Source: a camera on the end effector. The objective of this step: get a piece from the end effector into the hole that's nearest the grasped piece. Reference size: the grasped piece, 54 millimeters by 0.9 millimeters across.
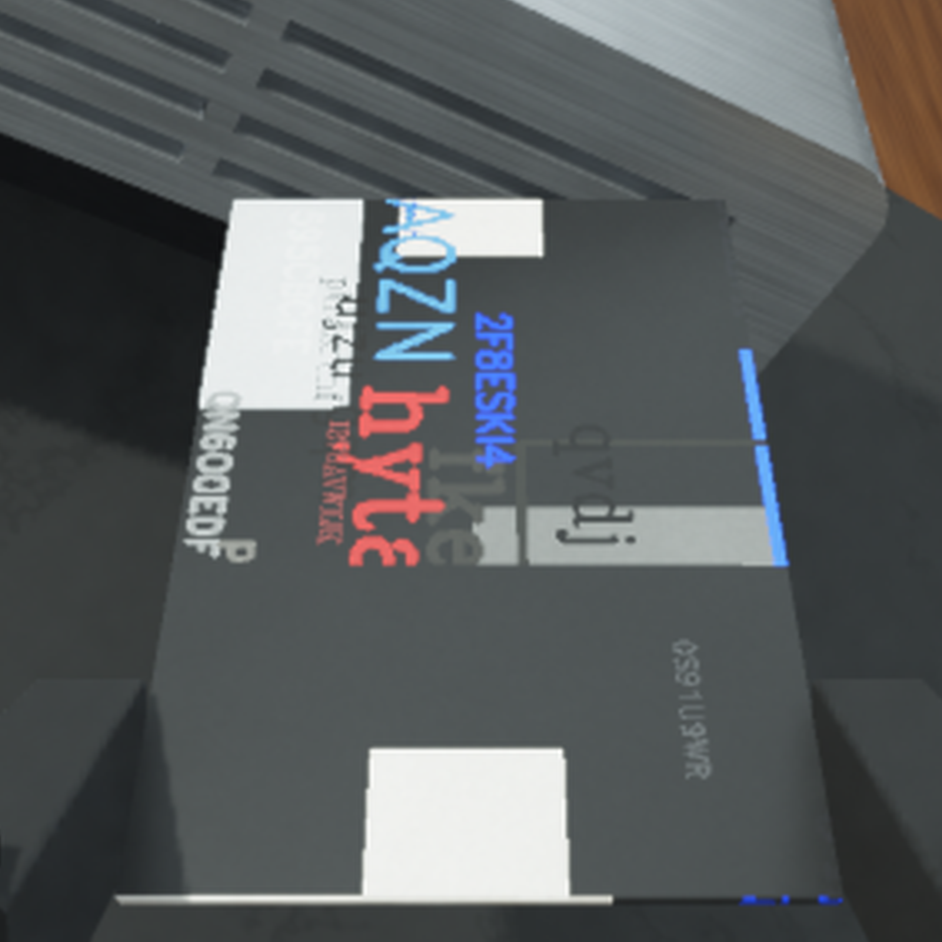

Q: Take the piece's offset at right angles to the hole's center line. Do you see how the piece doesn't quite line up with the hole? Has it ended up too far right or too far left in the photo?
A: It's ended up too far left.
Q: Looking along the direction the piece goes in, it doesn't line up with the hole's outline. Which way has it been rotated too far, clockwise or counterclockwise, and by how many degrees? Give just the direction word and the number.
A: counterclockwise 28
